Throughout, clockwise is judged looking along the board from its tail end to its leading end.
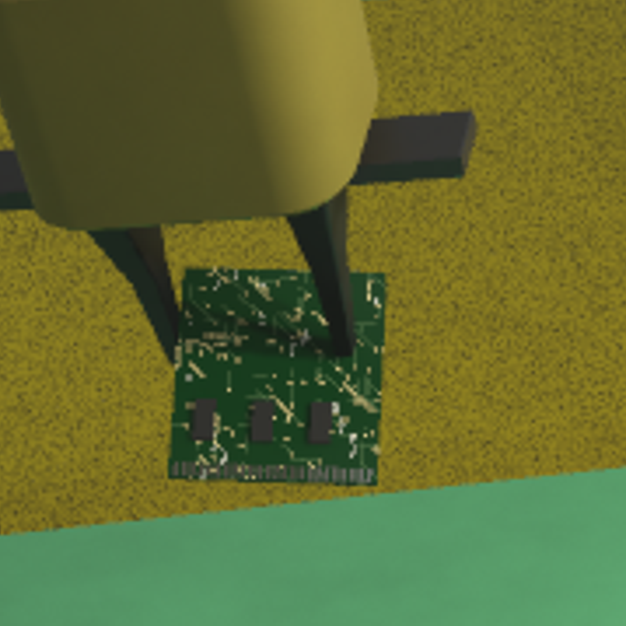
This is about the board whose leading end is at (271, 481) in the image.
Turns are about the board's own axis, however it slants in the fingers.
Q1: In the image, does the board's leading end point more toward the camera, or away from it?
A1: toward

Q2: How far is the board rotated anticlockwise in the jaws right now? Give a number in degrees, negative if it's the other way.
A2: 15.2
